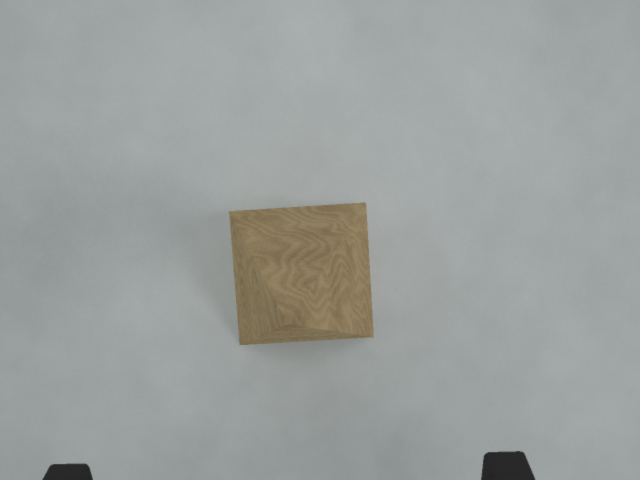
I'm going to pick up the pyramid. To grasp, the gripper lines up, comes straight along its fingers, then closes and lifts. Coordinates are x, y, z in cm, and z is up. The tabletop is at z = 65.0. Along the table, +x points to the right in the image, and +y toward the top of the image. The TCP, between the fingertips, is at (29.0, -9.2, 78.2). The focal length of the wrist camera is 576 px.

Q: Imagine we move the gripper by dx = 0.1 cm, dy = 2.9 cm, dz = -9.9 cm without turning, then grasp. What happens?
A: It's held firmly, and lifts cleanly.

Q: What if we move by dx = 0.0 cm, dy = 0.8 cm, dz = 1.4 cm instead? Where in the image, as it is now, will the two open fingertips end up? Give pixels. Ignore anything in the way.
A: (60, 477) and (504, 465)

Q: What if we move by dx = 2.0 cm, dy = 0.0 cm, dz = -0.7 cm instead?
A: (201, 462) and (566, 451)

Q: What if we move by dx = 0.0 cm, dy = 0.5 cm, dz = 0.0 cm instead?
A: (93, 453) and (482, 442)
